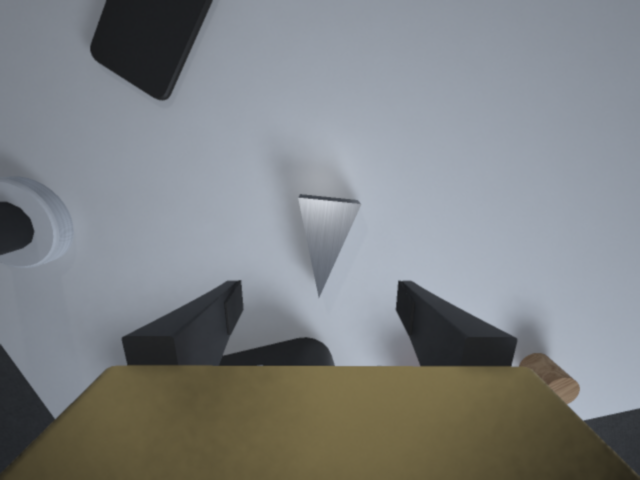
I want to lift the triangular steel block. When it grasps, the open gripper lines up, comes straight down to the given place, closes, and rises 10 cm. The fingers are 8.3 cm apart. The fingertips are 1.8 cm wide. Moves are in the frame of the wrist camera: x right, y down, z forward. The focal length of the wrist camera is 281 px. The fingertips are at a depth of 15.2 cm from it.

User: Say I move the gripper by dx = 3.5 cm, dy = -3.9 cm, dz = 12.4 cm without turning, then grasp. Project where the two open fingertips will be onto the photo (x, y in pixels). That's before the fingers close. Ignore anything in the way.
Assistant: (313, 230) and (398, 230)

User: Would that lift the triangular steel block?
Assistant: No
